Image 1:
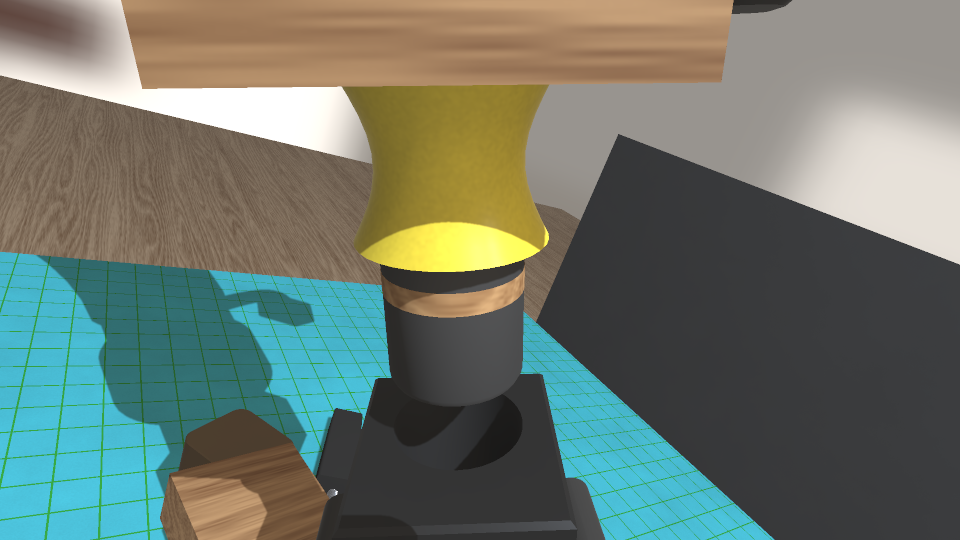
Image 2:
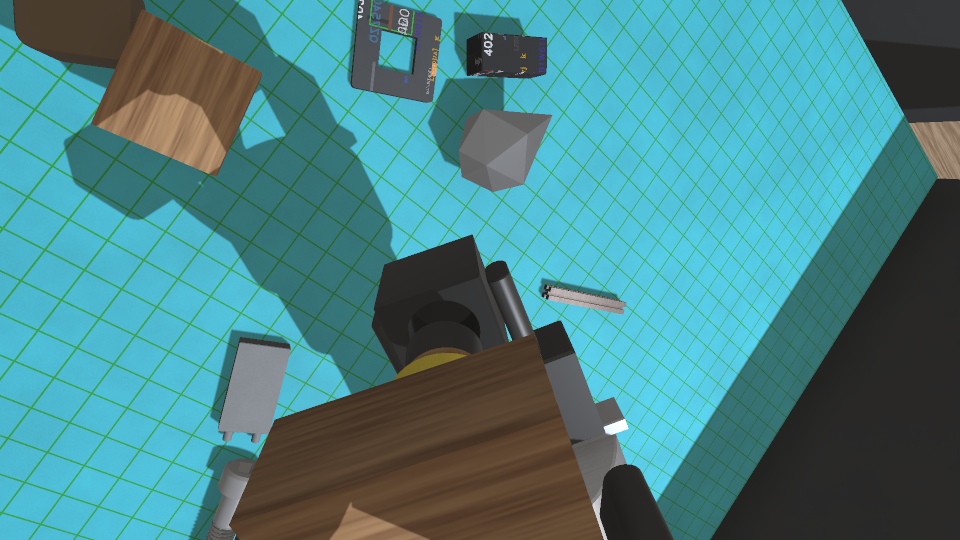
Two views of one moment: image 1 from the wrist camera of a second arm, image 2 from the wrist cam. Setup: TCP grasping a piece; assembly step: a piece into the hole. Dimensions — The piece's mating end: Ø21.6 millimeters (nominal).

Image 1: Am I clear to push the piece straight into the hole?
Yes. It's lined up and straight, so guide it straight in.
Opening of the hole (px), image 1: (458, 422)
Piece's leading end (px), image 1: (456, 367)
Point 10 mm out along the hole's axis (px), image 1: (456, 373)
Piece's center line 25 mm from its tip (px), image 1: (451, 222)
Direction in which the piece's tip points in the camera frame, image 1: [0.01, 0.93, 0.38]
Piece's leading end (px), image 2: (444, 352)
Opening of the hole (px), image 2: (443, 333)
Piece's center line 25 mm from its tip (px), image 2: (446, 408)
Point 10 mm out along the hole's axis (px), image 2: (444, 350)
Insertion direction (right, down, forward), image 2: [-0.09, -0.39, 0.92]
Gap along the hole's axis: 11.1 mm
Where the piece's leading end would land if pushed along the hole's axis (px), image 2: (444, 332)
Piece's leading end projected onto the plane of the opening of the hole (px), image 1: (458, 422)
